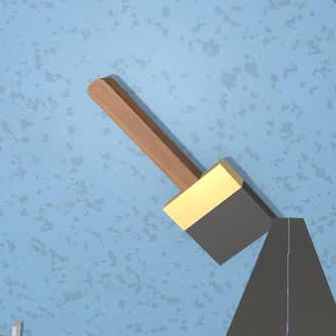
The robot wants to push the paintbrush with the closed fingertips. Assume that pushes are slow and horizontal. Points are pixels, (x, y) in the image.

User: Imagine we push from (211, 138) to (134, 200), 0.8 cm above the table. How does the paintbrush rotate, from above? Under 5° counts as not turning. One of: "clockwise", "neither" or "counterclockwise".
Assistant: counterclockwise
